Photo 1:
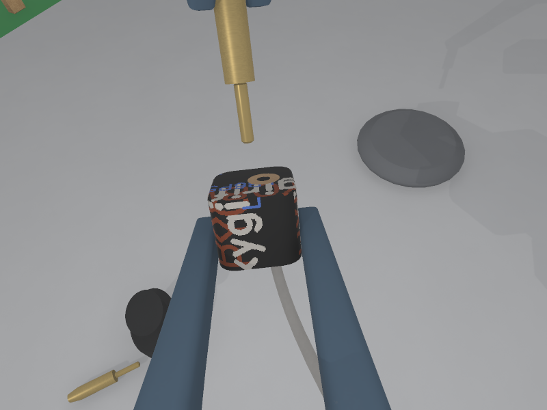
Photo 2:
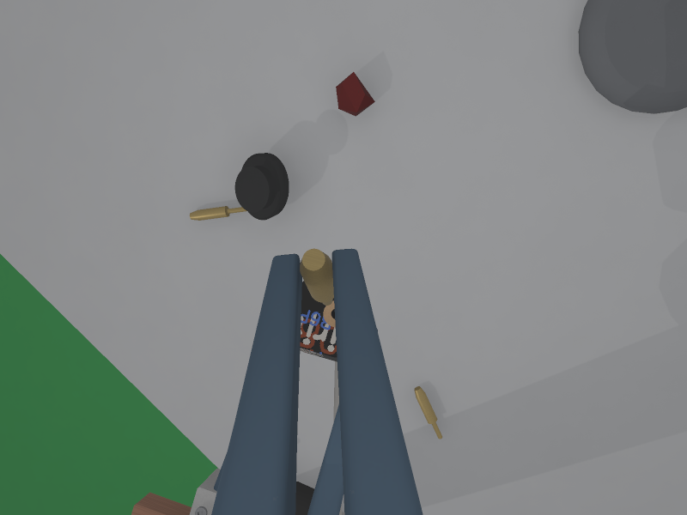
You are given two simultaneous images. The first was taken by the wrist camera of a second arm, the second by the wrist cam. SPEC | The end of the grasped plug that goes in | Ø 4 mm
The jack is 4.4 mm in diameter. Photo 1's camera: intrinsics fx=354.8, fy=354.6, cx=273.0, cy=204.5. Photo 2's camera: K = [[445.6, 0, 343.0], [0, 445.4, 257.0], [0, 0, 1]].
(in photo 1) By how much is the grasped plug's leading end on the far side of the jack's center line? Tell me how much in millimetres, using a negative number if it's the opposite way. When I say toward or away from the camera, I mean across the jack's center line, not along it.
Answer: 2.0
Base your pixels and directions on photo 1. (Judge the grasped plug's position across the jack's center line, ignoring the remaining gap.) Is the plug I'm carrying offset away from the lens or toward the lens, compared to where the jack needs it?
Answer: It's offset away from the lens.
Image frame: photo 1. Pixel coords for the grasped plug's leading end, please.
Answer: (248, 142)
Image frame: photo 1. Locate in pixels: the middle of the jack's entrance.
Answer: (263, 178)
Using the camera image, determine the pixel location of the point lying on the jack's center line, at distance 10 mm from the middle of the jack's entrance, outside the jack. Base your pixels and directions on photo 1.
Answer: (259, 148)
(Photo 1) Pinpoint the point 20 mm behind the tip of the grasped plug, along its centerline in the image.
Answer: (239, 75)
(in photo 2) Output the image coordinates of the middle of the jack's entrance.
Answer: (336, 313)
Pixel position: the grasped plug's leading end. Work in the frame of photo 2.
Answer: (327, 300)
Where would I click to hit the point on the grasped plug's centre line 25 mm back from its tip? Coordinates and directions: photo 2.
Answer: (321, 283)
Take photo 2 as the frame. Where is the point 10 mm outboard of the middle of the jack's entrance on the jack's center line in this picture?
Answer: (335, 308)
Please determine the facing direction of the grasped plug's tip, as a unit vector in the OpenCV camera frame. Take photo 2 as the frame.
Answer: [0.03, 0.30, 0.95]
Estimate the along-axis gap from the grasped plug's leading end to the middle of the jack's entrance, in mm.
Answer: 11.9
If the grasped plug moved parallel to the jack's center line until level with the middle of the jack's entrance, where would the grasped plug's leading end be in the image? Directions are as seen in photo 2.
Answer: (329, 306)
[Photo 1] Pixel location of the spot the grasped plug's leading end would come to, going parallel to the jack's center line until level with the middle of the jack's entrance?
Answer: (252, 178)
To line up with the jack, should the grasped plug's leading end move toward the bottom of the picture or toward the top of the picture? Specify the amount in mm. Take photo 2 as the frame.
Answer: 2.8 mm down
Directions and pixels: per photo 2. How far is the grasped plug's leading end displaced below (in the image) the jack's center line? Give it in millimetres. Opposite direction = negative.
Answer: -2.8
